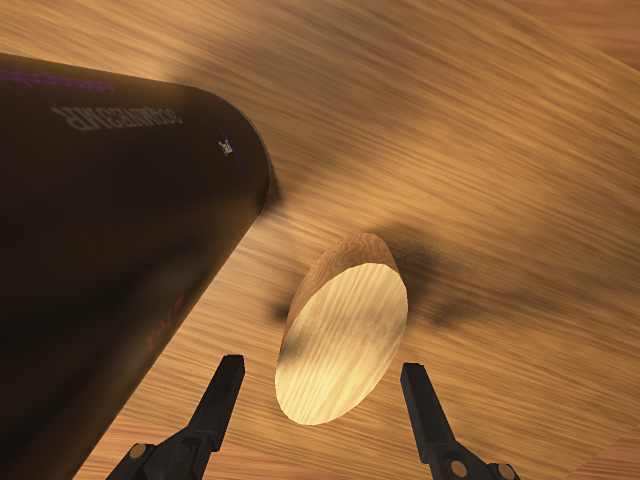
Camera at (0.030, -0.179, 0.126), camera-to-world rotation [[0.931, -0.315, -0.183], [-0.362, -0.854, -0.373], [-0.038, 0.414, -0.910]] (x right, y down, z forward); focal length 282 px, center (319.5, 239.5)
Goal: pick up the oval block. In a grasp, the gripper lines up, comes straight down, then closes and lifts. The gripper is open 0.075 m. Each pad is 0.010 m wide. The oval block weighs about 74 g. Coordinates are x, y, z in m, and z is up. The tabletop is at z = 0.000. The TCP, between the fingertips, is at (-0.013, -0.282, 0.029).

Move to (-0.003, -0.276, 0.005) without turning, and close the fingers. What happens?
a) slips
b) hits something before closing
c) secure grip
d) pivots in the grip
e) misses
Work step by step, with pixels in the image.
Open fingertips: (268, 315) and (407, 321)
Their height above the table: 0.005 m
Way in: clear.
The fingers overlap it by 0.025 m from their tips.
Width at the pads: 0.053 m
Once gripped, the pads press on it about 10° from head-on.
Weight: about 74 g
Center of mass: (335, 333), 0.002 m horizontally from the middle of where it's gripped
The pads can hold that.
Answer: c
